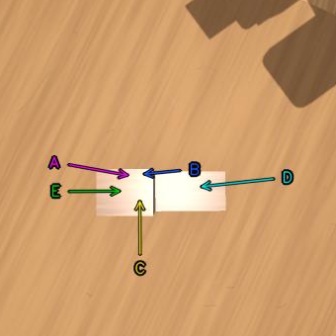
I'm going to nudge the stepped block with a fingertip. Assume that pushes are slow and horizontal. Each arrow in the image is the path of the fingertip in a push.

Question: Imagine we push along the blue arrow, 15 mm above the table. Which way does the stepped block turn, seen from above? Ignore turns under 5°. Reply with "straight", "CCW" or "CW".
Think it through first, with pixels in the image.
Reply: The push goes from [180, 170] to [144, 173].
In the image, it goes mostly left.
The center of mass is at [143, 191].
The push's line passes above the center of mass.
Pushing left, above the center of mass, turns it counterclockwise.
Answer: CCW
